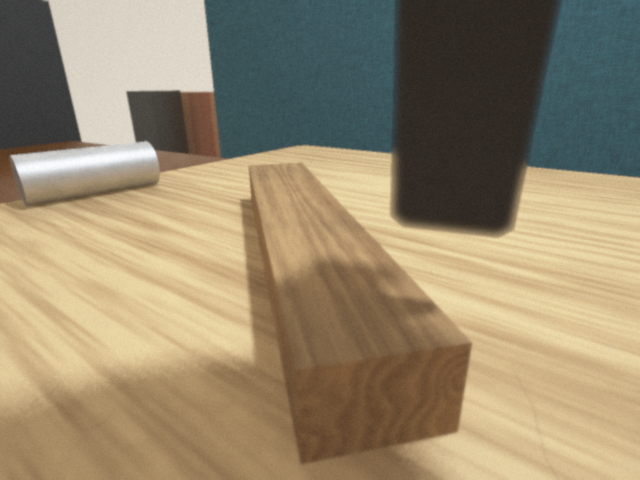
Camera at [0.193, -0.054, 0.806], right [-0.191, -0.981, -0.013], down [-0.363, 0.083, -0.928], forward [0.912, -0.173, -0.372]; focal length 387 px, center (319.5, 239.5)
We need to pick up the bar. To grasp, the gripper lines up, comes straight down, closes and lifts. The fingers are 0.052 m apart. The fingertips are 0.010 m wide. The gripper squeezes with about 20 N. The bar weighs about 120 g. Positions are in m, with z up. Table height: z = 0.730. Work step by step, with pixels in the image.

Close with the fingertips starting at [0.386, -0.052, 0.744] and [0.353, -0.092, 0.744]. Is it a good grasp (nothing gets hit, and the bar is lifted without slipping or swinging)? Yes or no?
Open fingertips: [245, 214] and [336, 230]
Their height above the table: 0.014 m
Way in: a finger hits the bar at [344, 208].
Answer: No
